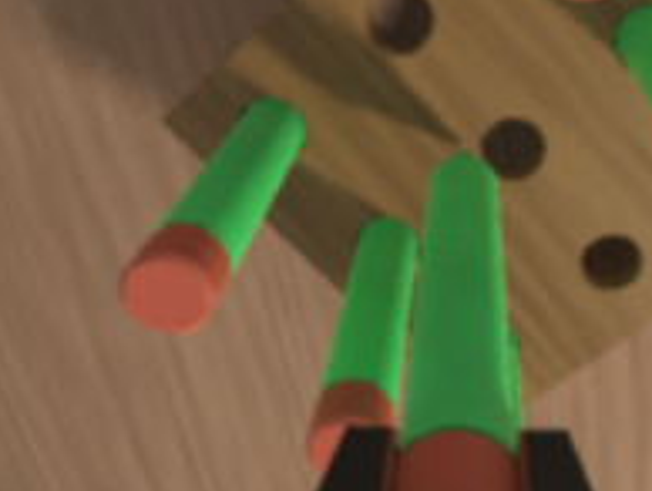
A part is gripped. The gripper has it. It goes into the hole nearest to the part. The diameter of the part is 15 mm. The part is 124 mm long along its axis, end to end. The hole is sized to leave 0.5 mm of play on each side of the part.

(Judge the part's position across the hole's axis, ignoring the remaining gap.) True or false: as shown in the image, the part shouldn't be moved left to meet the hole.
True
